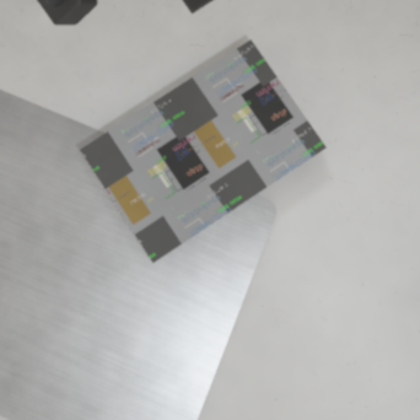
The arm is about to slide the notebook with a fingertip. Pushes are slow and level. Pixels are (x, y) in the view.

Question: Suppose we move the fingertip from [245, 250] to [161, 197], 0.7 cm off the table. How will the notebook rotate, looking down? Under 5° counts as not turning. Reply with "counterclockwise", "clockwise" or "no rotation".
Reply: clockwise
